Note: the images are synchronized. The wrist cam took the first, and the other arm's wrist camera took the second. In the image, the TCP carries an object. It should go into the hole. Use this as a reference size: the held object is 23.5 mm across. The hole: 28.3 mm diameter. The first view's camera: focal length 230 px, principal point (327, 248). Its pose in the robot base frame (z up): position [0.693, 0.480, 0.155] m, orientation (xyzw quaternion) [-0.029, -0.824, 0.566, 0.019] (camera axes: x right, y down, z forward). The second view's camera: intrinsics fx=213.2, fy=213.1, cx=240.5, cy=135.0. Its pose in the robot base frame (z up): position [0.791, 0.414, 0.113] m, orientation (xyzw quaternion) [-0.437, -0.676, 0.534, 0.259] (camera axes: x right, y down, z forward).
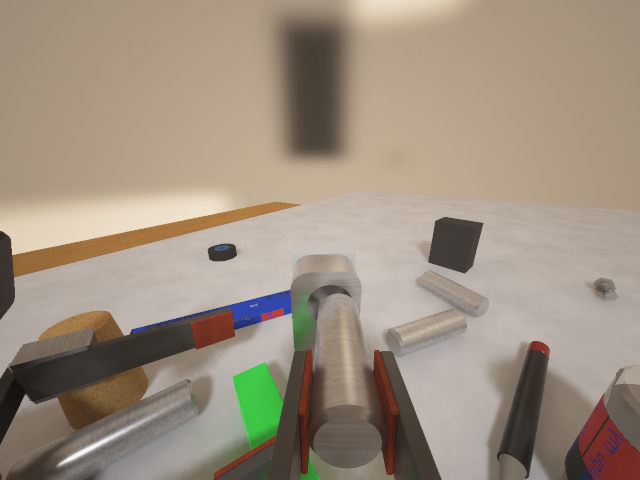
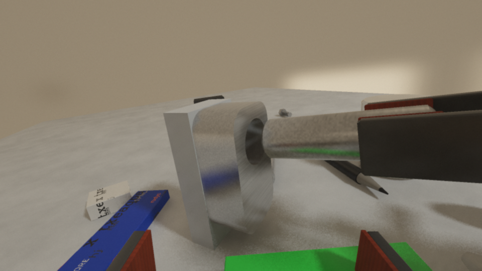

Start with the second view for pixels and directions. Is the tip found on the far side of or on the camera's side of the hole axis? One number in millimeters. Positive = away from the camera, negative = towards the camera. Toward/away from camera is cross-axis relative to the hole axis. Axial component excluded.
4
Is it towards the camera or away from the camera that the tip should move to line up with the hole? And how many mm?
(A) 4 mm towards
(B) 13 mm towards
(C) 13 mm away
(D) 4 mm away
A
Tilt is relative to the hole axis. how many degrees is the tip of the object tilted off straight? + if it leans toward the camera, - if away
-6.4°
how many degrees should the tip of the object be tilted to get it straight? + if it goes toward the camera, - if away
+6.4°
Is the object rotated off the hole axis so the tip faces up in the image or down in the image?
down
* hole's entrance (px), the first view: (329, 304)
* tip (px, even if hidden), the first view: (338, 310)
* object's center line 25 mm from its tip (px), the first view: (339, 336)
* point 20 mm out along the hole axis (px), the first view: (332, 326)
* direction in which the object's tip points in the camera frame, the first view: [0.01, -0.25, 0.97]
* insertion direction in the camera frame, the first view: [-0.07, -0.36, 0.93]
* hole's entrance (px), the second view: (256, 141)
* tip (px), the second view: (269, 138)
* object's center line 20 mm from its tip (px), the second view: (302, 137)
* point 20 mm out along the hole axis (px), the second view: (289, 143)
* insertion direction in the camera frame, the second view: [-0.87, -0.05, 0.50]
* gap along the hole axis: 7 mm
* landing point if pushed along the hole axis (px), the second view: (259, 138)
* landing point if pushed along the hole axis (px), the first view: (336, 303)
